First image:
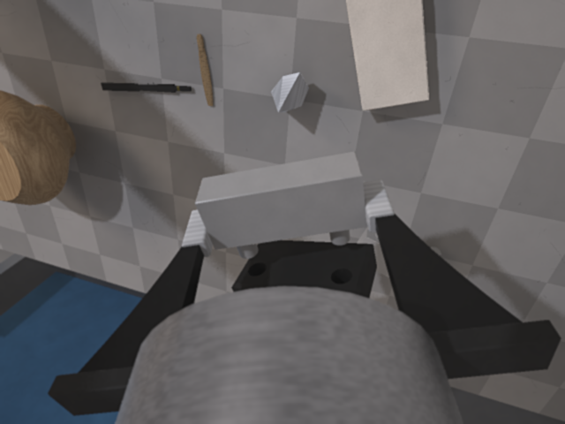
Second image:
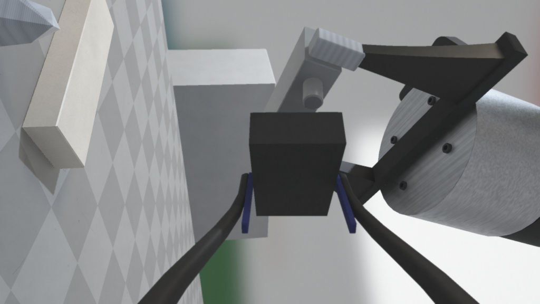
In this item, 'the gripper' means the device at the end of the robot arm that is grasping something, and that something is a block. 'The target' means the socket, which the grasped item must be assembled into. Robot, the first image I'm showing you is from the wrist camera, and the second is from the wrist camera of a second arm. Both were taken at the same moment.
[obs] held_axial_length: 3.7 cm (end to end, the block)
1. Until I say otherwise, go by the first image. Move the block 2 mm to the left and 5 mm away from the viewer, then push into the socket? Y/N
No. That move goes the wrong way. Tilt the block's tail end 2.4 deg to the left and 5.2 deg away from the viewer, pivoting on its leading end. Turn it 20.3 deg clockwise, as seen from its tail end. Shift the block 2 mm to the left and 5 mm toward the viewer. Then push it straight in.
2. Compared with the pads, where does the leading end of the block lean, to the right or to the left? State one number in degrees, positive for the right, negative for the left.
0.0
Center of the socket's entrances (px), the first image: (297, 272)
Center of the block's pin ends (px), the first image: (294, 246)
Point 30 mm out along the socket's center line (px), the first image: (279, 219)
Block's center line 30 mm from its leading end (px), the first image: (280, 191)
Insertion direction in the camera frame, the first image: [0.26, 0.80, 0.54]
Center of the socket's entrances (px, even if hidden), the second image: (306, 154)
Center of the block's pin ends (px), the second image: (294, 133)
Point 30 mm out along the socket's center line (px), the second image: (303, 103)
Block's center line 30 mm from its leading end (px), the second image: (295, 90)
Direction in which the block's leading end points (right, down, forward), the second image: [-0.06, 0.77, -0.64]
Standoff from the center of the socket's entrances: 11 mm
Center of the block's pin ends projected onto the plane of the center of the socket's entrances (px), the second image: (294, 153)
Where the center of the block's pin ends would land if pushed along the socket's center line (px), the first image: (299, 264)
